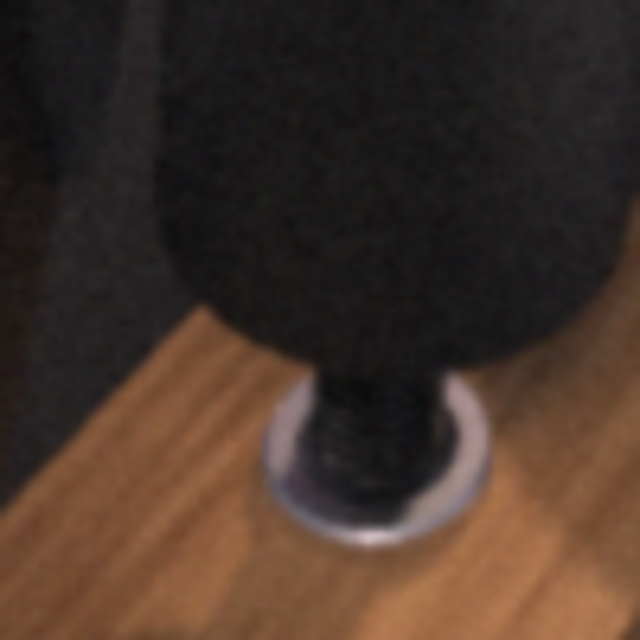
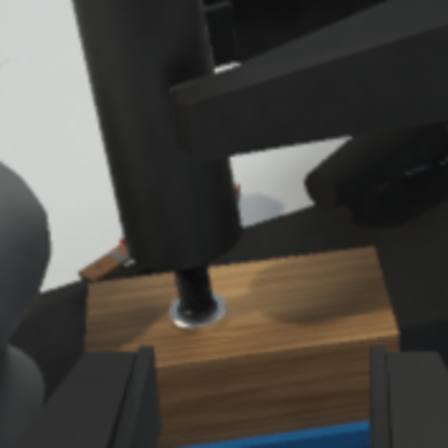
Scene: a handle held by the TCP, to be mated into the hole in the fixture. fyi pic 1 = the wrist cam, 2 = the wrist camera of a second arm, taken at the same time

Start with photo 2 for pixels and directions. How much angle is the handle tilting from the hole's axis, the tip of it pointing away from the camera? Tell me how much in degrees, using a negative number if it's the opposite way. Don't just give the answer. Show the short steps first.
Tip at [197, 306]
50 mm back along its center line: [159, 112]
If it were straight, that would be at [167, 118]
The difference has a component of 7.2 px farther from the camera
At about 2.33 px/mm, that's 7.2 / 2.33 = 3.1 mm
Its top leans asin(3.1 / 50) = 4° that way, so its tip points closer to the camera
Final answer: -4
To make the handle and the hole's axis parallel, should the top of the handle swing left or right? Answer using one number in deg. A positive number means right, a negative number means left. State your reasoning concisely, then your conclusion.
Tip at [197, 306]
50 mm back along its center line: [159, 112]
If it were straight, that would be at [167, 118]
The difference has a component of 6.4 px left
At about 4.85 px/mm, that's 6.4 / 4.85 = 1.3 mm
Its top leans asin(1.3 / 50) = 1° that way, so its tip points right
Final answer: 1
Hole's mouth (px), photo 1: [378, 439]
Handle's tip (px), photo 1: [375, 435]
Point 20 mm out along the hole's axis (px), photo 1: [373, 179]
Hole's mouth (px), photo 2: [197, 307]
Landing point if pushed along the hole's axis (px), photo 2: [198, 307]
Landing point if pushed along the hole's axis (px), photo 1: [376, 440]
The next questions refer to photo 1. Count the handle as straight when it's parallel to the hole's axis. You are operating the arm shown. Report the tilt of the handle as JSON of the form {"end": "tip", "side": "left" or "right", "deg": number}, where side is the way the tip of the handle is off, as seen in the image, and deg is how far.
{"end": "tip", "side": "left", "deg": 4}
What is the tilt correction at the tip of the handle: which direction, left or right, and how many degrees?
Right, 4°
